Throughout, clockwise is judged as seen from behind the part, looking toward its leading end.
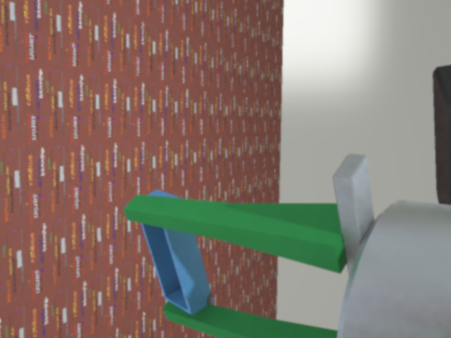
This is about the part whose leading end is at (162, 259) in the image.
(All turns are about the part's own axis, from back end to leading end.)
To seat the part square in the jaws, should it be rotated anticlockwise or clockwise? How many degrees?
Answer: Anticlockwise, 7°
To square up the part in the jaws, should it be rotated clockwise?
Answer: No
